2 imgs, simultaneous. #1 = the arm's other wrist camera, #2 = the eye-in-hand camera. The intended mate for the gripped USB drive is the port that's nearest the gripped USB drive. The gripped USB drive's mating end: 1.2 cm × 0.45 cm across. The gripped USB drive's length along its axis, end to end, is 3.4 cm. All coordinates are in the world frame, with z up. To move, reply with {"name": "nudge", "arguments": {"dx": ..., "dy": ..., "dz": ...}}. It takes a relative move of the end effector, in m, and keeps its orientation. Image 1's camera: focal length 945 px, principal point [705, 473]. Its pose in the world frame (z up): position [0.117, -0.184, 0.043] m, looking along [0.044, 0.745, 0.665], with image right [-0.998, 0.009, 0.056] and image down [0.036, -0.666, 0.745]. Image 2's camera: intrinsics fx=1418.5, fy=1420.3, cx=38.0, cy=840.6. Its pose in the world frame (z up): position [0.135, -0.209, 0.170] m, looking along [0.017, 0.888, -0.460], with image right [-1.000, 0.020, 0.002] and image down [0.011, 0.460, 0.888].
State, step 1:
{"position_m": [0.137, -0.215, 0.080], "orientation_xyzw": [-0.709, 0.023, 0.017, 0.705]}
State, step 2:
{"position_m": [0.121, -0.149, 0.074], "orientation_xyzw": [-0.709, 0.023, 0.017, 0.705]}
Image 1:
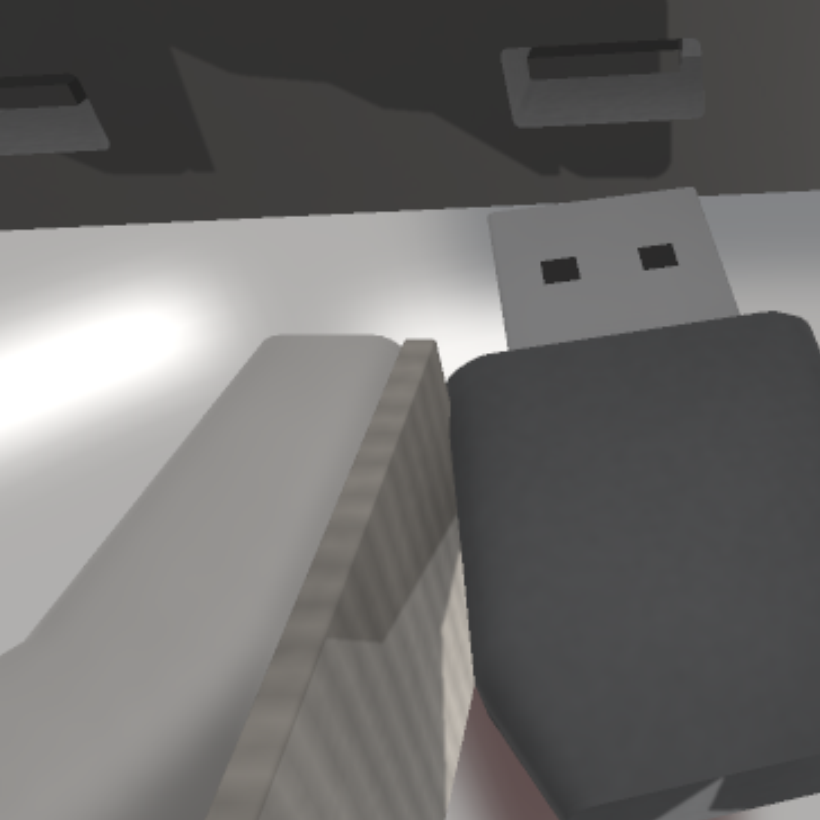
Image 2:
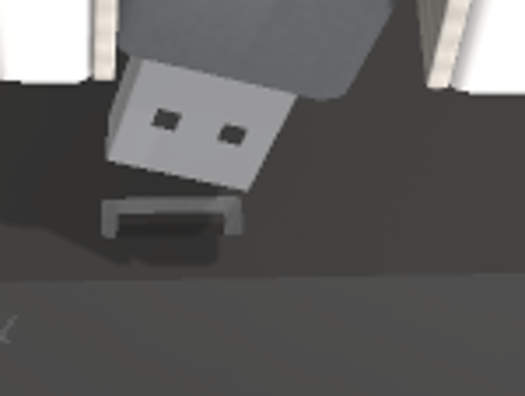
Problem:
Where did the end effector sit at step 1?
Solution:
[0.137, -0.215, 0.080]

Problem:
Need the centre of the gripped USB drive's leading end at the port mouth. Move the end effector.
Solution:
{"name": "nudge", "arguments": {"dx": 0.000, "dy": 0.010, "dz": -0.005}}
